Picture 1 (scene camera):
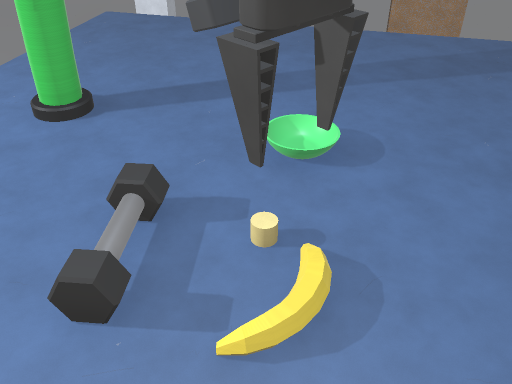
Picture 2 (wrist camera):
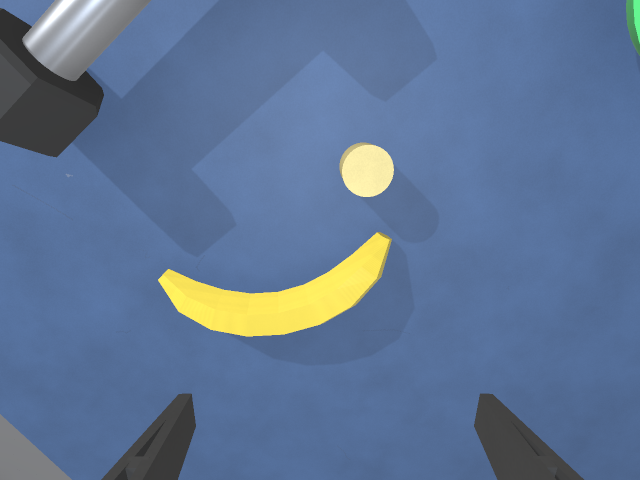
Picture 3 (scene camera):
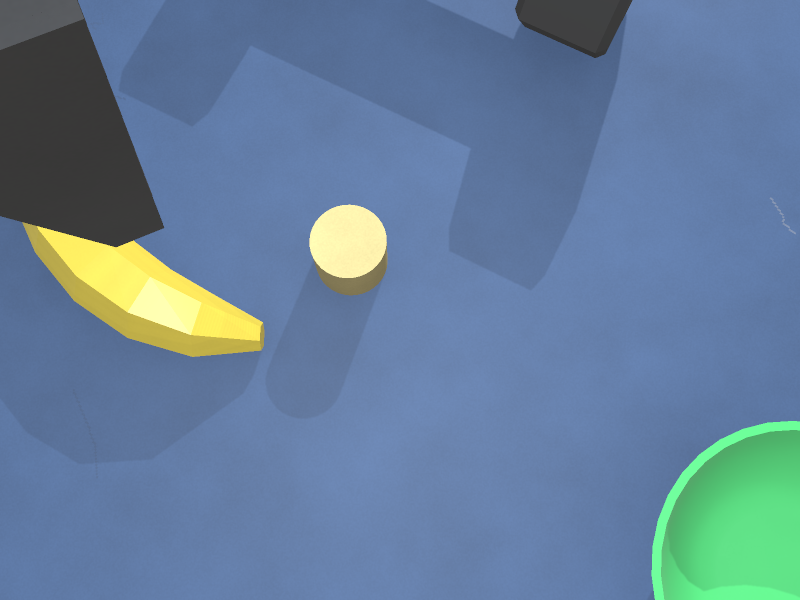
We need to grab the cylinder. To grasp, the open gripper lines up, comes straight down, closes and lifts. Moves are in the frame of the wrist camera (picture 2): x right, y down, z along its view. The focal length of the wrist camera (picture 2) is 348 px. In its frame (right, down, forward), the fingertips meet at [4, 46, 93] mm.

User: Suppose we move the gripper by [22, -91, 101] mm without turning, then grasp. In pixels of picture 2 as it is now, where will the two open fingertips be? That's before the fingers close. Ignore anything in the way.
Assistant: [298, 158] and [434, 158]

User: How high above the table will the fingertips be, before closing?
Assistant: 13 mm

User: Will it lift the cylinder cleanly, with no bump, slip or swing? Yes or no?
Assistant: Yes
